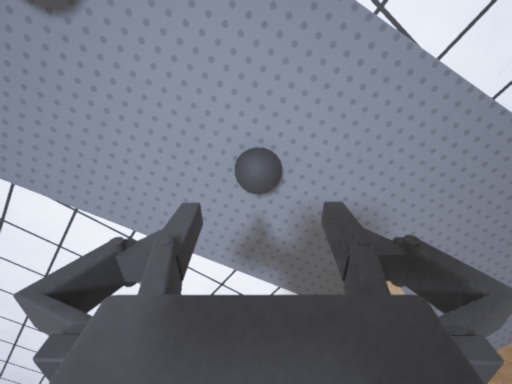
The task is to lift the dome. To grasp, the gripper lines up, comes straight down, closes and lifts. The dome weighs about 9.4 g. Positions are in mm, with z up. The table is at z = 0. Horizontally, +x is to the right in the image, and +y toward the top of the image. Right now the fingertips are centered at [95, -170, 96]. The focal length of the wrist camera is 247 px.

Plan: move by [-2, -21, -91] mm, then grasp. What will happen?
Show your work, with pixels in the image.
Open fingertips: [226, 173] and [291, 172]
Their height above the table: 5 mm
Way in: clear.
The fingers overlap it by 14 mm from their tips.
Width at the pads: 37 mm
Once gripped, the pads press on it about 15° from head-on.
Weight: about 9.4 g
Center of mass: [258, 174], 0 mm horizontally from the middle of where it's gripped
The pads can hold that.
Answer: It's held firmly, and lifts cleanly.

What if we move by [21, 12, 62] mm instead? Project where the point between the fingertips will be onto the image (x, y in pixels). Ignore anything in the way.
[375, 343]

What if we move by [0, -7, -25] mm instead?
[261, 198]

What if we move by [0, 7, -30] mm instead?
[261, 169]

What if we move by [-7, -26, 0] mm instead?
[246, 258]

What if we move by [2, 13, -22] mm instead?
[265, 165]

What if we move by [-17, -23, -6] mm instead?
[226, 244]

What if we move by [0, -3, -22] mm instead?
[261, 194]

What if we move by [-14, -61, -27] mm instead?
[239, 269]
